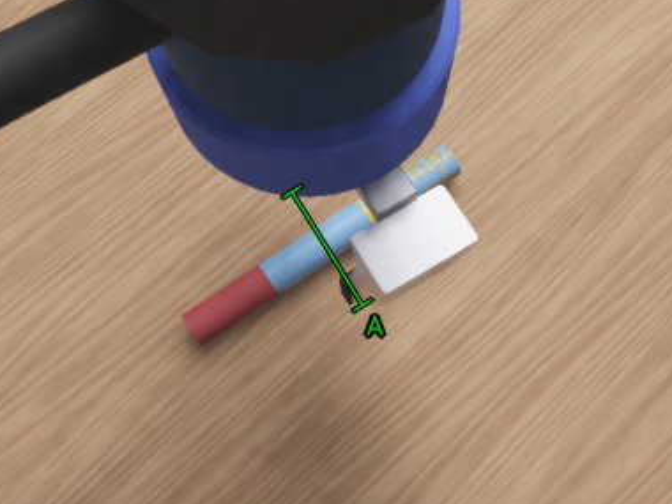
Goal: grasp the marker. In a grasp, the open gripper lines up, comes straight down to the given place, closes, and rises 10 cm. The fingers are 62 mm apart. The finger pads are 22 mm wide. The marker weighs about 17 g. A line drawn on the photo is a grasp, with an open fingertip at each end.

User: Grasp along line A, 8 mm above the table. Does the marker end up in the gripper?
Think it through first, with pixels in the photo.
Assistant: Open fingertips: [292, 191] and [362, 305]
Way in: clear.
The fingers overlap it by 8 mm from their tips.
Width at the pads: 16 mm
Once gripped, the pads press on it about 5° from head-on.
Weight: about 17 g
Center of mass: [323, 243], 0 mm horizontally from the middle of where it's gripped
The pads can hold that.
Answer: Yes.
